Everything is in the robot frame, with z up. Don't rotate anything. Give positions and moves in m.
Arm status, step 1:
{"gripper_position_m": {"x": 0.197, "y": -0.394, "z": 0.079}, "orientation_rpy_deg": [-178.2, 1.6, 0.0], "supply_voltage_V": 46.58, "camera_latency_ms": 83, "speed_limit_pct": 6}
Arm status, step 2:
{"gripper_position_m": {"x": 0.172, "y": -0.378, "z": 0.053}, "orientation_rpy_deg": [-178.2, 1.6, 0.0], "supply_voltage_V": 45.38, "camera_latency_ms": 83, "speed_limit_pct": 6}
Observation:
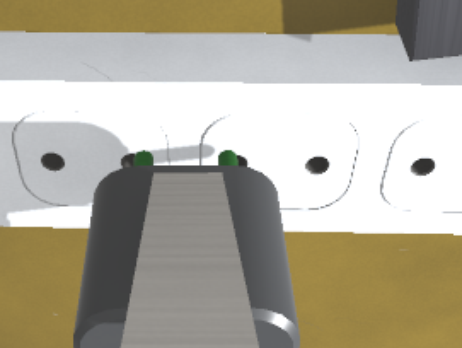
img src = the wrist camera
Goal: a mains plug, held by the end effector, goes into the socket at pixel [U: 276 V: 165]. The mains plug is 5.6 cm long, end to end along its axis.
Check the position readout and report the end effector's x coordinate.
0.172 m

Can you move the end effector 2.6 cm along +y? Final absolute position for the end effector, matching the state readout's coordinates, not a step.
{"x": 0.172, "y": -0.352, "z": 0.053}

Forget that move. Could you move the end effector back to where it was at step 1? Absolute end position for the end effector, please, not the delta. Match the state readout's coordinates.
{"x": 0.197, "y": -0.394, "z": 0.079}
